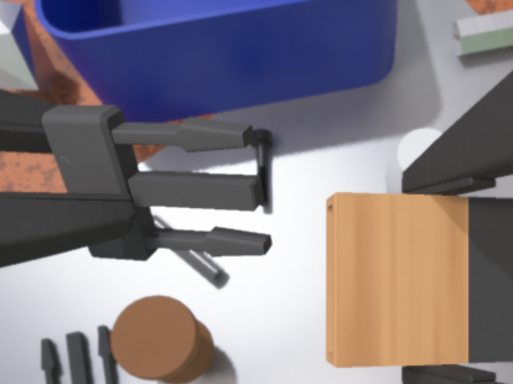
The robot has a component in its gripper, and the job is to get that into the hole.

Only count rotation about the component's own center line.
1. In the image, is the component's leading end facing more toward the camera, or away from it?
Toward

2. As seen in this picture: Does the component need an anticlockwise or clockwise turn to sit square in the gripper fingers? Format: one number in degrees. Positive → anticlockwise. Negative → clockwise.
+30
